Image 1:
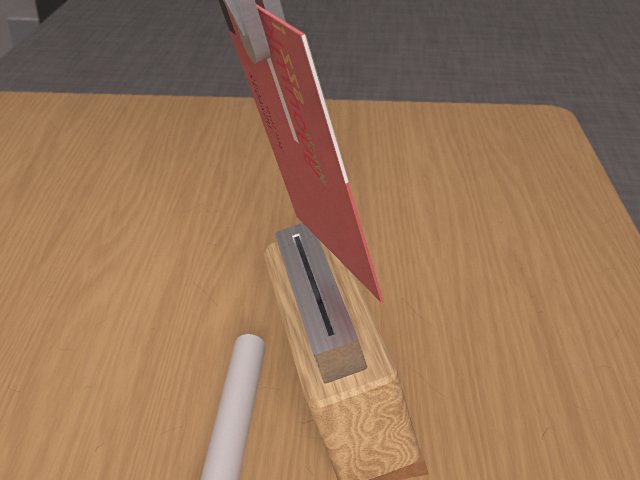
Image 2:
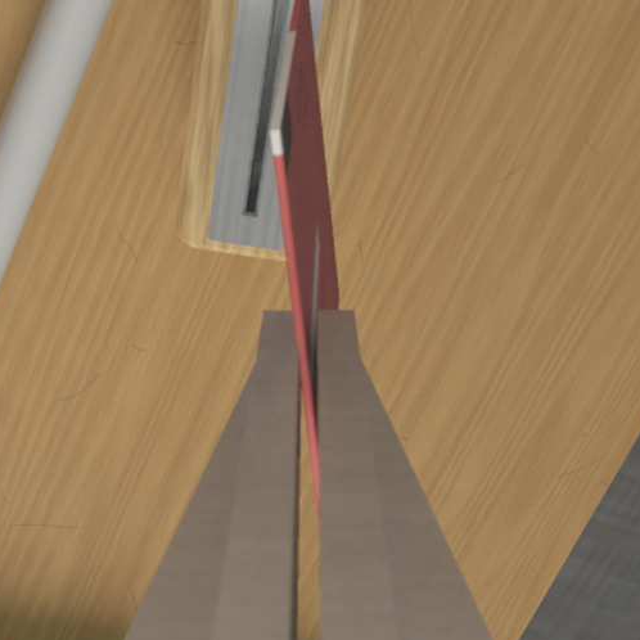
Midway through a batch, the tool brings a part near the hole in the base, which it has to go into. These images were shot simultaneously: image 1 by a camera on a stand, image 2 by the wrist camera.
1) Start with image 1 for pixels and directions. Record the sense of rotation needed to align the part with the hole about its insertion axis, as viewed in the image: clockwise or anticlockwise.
clockwise

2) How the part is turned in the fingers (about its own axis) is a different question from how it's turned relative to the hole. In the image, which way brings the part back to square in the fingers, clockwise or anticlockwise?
clockwise

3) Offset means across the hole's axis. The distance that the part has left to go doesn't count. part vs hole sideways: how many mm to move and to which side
10.1 mm, left

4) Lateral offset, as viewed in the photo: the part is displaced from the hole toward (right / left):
Right

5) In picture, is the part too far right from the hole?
Yes

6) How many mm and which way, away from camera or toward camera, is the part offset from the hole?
8.7 mm toward the camera.

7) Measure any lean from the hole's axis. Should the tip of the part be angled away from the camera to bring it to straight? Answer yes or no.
no

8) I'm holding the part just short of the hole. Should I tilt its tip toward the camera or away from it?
Toward the camera.
